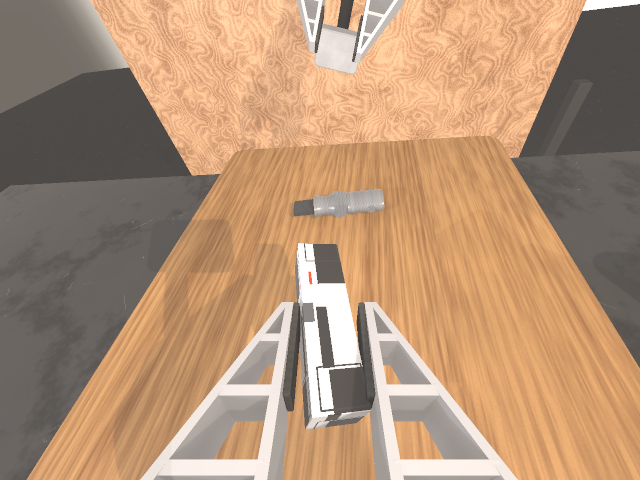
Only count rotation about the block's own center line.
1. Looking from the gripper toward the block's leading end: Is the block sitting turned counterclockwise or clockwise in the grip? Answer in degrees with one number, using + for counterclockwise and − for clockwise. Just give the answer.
-10
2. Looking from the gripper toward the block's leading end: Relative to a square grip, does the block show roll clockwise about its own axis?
Yes
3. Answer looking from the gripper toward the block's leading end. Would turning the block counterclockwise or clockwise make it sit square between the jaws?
Counterclockwise
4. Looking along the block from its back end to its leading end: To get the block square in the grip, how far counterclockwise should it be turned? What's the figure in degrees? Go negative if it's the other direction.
10
